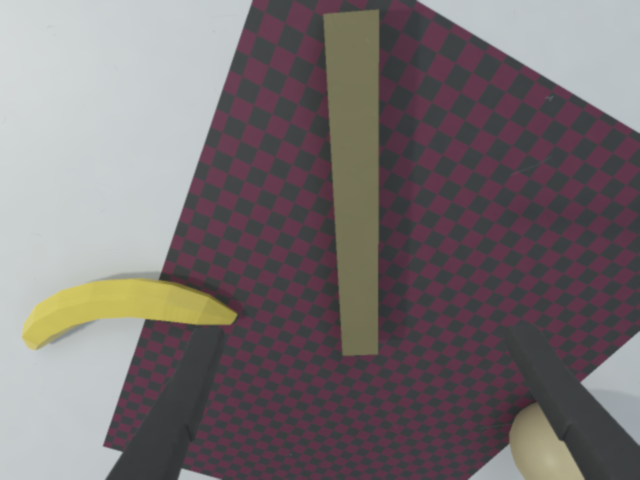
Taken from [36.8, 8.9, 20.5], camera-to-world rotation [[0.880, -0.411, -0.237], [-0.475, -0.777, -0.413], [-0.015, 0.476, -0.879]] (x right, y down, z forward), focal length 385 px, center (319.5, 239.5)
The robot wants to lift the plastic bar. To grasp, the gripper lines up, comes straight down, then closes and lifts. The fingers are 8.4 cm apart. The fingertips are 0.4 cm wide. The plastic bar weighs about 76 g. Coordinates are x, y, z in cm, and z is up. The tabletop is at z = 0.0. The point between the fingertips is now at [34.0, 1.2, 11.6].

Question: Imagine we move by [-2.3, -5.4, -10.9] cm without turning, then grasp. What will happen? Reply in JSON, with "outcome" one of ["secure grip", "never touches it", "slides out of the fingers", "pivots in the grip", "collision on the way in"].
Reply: {"outcome": "secure grip"}

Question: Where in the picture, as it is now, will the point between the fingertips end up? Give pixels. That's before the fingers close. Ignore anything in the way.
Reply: [351, 284]
